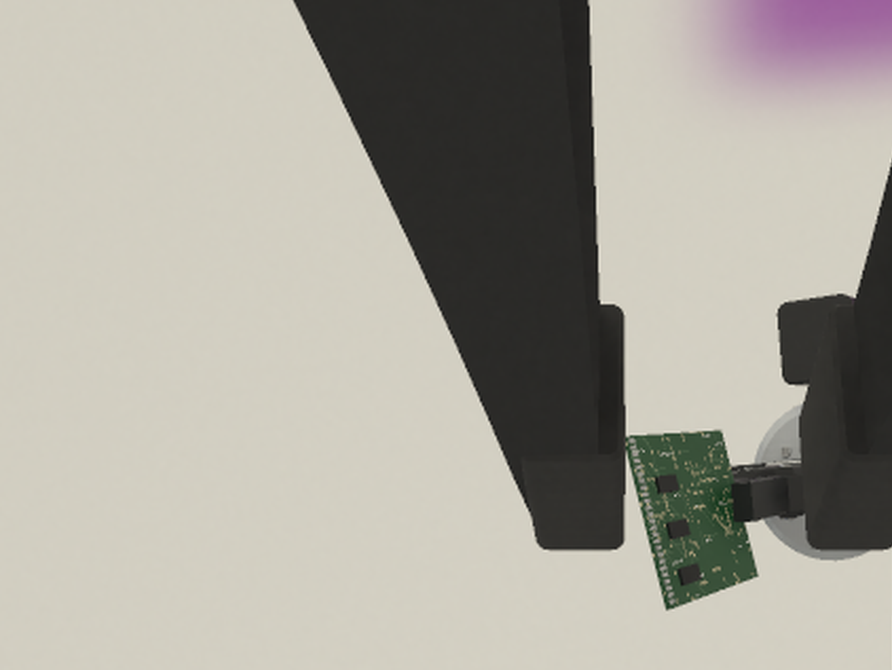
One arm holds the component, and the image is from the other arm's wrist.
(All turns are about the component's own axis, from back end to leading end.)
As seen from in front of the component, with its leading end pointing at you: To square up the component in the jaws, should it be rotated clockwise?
Yes
